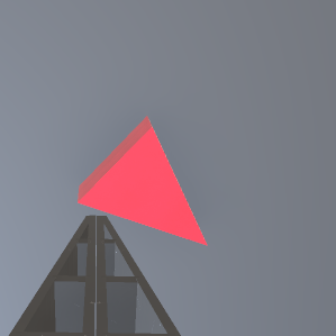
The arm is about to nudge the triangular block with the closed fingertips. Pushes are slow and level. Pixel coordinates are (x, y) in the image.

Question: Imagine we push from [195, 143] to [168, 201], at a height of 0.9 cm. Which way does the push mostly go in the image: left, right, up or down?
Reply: down

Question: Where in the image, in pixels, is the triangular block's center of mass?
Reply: [144, 185]

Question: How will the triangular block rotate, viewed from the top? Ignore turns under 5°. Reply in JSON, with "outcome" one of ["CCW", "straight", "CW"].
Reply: {"outcome": "CW"}
